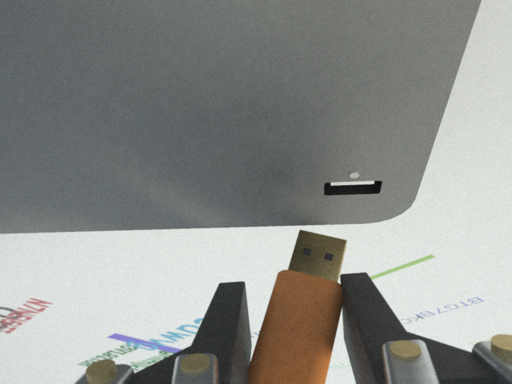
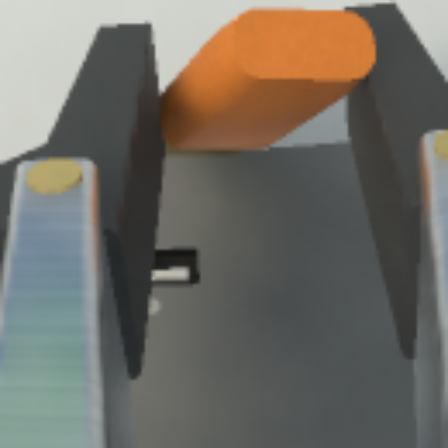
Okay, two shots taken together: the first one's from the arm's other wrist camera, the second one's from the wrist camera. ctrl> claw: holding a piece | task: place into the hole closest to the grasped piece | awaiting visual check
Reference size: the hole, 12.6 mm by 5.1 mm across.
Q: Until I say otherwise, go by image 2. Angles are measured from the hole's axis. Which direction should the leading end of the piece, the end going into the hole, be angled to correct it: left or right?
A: right
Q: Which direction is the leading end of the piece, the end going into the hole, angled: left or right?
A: left
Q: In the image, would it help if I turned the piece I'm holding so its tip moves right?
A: Yes
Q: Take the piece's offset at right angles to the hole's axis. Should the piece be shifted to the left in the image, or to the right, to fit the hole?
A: It should be shifted to the left.
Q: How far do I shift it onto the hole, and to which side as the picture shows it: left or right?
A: 6 mm to the left
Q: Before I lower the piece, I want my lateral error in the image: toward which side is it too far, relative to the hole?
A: The right.
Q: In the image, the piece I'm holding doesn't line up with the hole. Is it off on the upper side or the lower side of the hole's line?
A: upper
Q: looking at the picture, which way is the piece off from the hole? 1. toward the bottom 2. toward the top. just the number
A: 2
